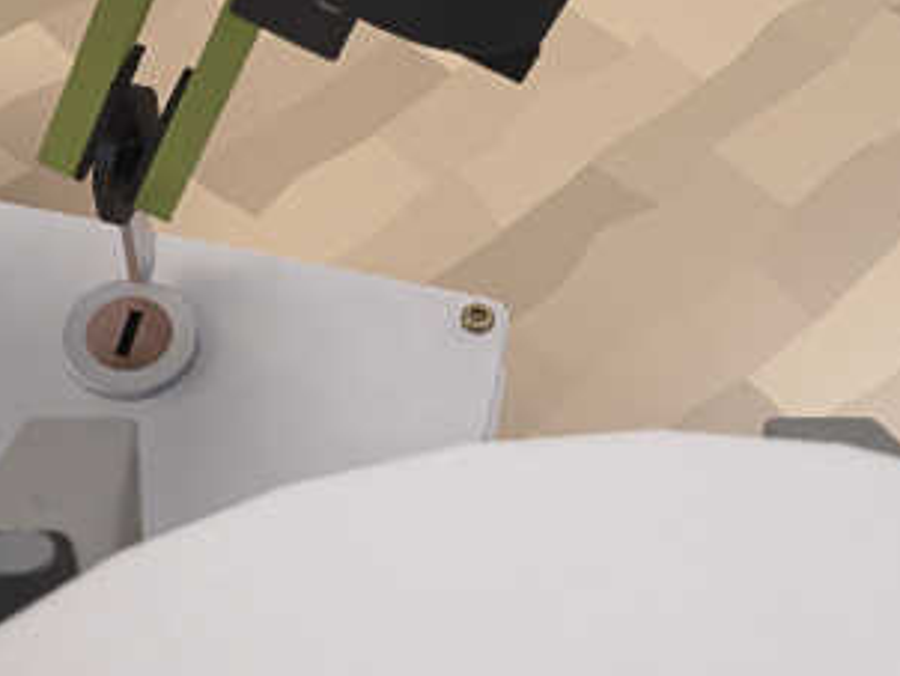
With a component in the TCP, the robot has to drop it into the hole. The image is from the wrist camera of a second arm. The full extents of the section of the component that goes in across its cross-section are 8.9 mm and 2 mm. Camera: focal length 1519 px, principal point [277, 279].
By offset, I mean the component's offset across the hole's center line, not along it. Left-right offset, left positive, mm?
-4.6 mm

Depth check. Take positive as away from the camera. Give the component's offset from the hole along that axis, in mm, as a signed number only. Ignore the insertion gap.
+10.6
